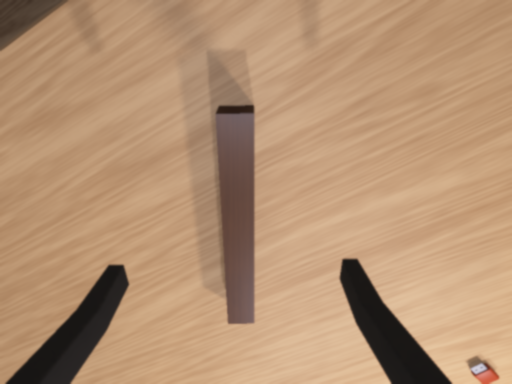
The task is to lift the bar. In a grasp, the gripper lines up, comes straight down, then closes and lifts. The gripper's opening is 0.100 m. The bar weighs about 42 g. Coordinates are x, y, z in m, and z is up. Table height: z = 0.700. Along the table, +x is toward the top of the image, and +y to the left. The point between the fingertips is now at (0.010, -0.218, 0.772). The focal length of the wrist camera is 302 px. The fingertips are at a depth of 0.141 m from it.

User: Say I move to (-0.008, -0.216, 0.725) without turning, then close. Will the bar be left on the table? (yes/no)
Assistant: yes

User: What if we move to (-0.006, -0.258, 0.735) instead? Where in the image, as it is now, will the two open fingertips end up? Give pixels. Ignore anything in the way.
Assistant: (219, 251) and (385, 246)

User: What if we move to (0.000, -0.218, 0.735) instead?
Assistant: (152, 242) and (321, 238)

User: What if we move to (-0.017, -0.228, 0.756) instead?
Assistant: (163, 290) and (343, 286)

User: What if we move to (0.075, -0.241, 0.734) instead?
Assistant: (175, 115) and (383, 111)
